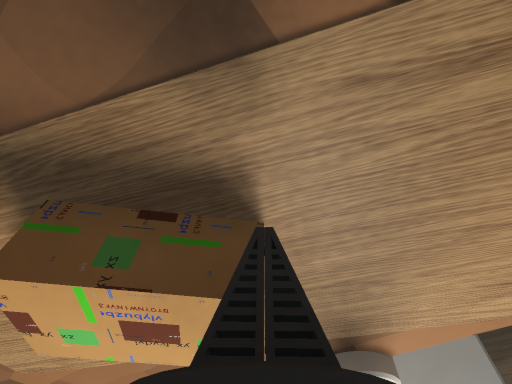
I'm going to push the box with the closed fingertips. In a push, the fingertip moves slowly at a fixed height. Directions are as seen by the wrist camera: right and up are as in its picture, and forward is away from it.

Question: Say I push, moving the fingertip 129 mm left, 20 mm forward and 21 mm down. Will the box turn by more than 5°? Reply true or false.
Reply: true

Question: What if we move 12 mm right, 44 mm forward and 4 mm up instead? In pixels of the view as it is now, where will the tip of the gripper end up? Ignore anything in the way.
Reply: [282, 216]

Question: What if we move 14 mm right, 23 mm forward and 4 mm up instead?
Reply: [289, 218]

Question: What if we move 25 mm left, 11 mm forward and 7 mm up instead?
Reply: [210, 214]

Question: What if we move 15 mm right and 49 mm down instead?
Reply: [298, 343]
